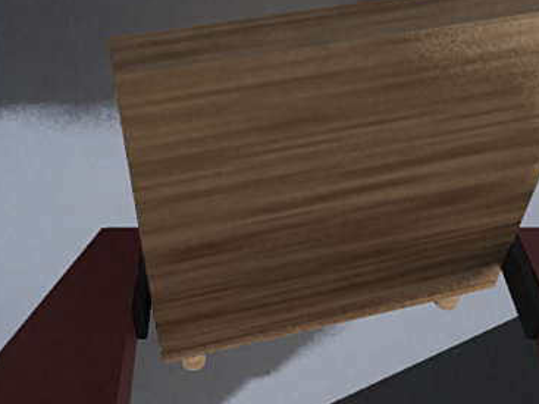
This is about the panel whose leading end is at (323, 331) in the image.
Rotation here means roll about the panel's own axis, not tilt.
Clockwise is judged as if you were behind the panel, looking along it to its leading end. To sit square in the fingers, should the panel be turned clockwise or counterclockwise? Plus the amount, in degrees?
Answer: 14.7° clockwise

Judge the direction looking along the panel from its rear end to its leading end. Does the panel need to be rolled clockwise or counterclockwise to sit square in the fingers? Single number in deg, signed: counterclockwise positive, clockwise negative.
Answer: -14.7

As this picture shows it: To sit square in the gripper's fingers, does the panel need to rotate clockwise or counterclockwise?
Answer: Clockwise
